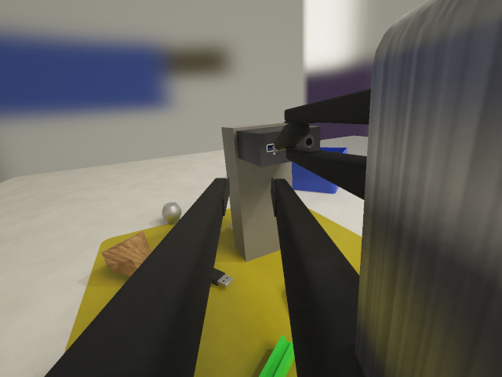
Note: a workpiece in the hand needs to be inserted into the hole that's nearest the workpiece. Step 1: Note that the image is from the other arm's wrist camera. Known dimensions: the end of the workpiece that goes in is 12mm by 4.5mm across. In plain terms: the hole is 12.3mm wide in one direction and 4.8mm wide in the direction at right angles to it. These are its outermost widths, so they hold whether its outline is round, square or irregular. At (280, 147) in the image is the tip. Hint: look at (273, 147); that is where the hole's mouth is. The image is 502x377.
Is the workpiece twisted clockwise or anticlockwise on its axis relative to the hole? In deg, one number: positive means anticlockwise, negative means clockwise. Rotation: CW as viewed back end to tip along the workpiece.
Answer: 1

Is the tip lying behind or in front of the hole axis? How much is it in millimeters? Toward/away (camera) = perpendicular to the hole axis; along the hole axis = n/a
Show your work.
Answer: Tip at (280, 147), hole at (273, 147)
Gap along the axis ≈ 17.3 mm
Pushed straight in, it lands at (269, 145)
Its miss has a component of 4.9 px toward the viewer
Scale that way ≈ 1.02 px/mm
Offset = 4.9 / 1.02 = 4.8 mm
=> In front, 4.8 mm

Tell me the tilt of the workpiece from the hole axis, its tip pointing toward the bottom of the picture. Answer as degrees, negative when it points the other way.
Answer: 18

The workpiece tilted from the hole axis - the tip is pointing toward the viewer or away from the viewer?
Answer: Away

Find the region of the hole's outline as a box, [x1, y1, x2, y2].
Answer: [267, 143, 280, 151]

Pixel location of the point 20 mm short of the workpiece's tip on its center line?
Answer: (287, 139)

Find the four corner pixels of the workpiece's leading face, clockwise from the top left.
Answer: (272, 146), (286, 143), (288, 149), (273, 152)

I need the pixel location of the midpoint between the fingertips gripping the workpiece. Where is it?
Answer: (289, 134)

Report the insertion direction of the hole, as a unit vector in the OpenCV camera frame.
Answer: [-0.42, -0.26, 0.87]

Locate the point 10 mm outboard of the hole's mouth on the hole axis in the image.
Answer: (280, 148)

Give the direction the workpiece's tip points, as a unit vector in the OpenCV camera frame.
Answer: [-0.13, 0.10, 0.99]
